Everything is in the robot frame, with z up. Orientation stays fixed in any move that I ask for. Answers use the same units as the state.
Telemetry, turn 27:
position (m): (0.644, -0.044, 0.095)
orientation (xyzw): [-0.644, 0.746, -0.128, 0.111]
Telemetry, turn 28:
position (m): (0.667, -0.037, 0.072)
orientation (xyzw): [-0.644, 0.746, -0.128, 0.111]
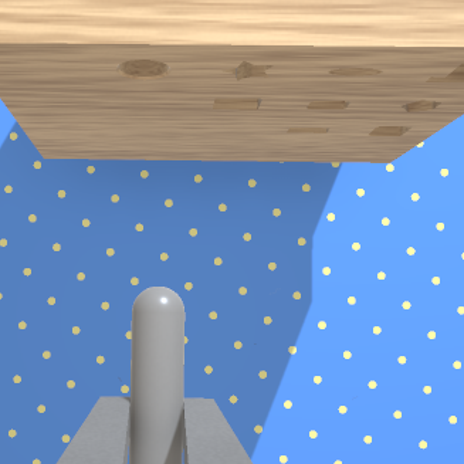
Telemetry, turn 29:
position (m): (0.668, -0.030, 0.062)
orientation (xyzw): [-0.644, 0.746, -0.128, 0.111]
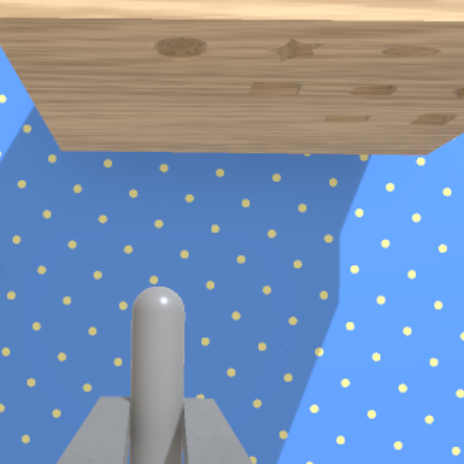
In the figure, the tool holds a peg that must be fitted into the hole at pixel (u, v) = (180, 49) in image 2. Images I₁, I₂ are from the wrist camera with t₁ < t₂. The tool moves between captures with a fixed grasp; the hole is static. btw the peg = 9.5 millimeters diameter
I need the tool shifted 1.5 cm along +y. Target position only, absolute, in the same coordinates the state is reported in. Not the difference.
(0.668, -0.015, 0.062)

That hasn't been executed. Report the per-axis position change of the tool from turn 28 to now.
(0.001, 0.007, -0.010)
